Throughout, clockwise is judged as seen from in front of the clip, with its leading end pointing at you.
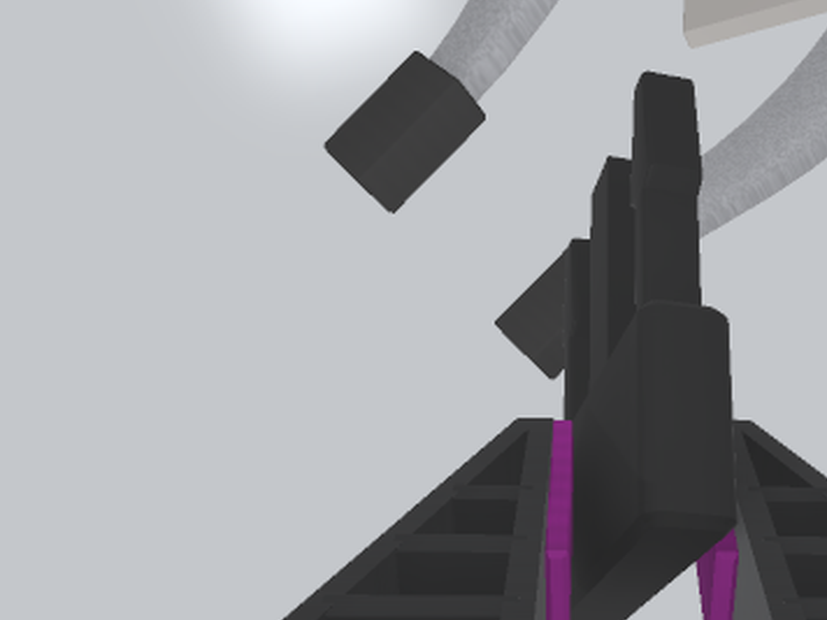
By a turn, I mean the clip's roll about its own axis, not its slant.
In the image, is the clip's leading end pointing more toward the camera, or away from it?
Away

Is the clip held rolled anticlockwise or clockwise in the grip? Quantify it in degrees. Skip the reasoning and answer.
14.3 deg anticlockwise

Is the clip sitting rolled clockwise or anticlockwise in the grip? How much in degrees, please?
14.3 deg anticlockwise
